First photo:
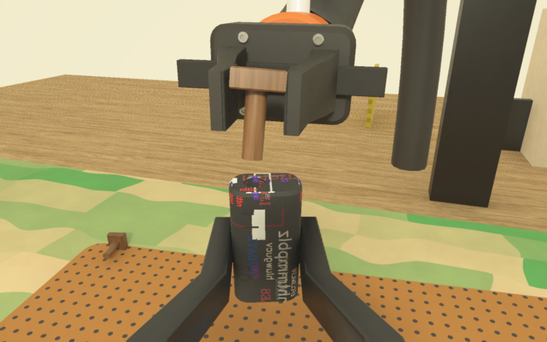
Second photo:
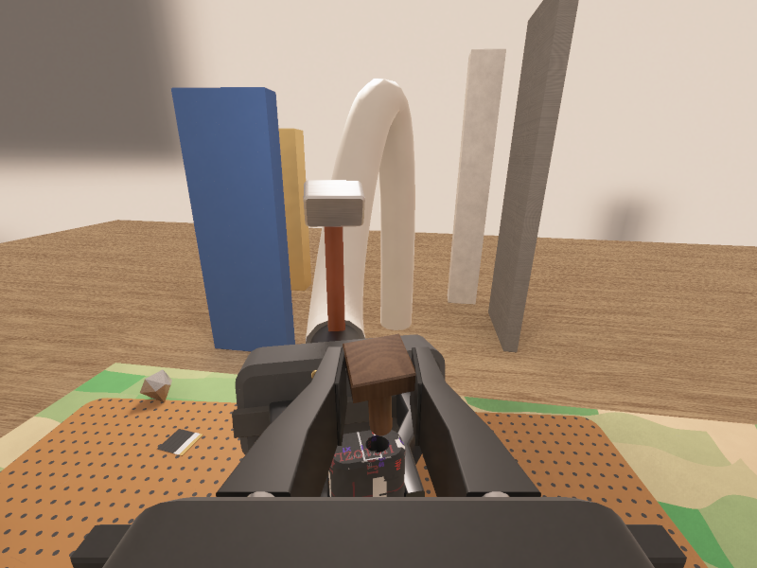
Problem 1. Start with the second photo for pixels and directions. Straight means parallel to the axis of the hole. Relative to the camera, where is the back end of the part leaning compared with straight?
Toward the camera

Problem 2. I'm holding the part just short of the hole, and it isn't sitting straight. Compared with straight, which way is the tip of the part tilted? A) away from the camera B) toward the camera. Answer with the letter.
A

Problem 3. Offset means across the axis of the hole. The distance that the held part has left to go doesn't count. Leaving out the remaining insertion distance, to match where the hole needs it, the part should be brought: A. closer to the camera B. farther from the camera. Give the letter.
B

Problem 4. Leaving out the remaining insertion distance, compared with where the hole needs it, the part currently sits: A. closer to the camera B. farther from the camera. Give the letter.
A

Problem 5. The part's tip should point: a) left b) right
a

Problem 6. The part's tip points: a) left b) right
b

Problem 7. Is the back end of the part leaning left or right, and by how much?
Left, 2.0°

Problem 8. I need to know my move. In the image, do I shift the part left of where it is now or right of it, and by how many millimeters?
Left of it, 1 mm
